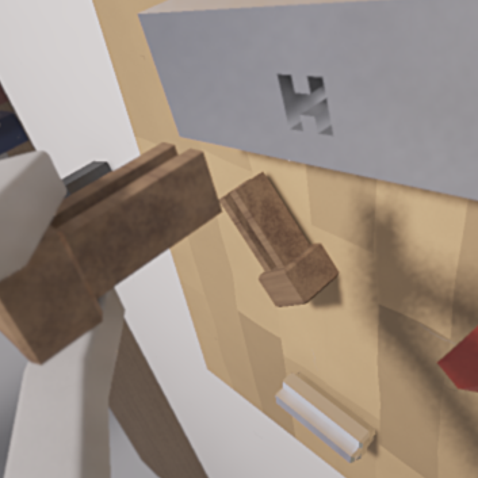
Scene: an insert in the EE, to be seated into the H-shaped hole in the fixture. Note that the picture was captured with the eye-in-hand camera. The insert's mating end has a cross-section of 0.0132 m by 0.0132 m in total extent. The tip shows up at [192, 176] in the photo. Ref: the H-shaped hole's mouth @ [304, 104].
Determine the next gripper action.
It's lined up and straight, so slide it straight in.
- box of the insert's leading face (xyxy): [165, 142, 220, 210]
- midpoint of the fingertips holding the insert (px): [62, 245]
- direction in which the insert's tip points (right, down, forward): [0.71, -0.53, 0.45]
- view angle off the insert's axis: 62°
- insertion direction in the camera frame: [0.71, -0.54, 0.45]
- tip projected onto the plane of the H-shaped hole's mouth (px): [304, 104]
